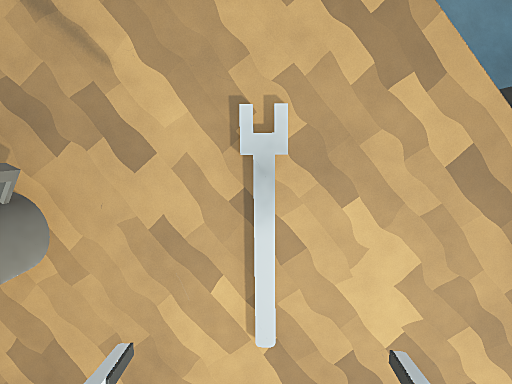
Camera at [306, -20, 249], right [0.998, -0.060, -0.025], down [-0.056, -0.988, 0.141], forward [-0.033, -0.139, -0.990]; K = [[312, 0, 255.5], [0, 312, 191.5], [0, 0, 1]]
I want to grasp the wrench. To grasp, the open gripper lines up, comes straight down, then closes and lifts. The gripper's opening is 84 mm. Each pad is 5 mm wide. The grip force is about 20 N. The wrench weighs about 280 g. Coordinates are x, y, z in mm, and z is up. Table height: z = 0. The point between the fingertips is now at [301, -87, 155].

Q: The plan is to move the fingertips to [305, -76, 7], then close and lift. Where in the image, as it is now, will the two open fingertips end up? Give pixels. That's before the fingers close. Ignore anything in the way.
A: [214, 217] and [320, 220]

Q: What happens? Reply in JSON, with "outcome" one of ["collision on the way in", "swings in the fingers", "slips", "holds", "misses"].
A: {"outcome": "holds"}
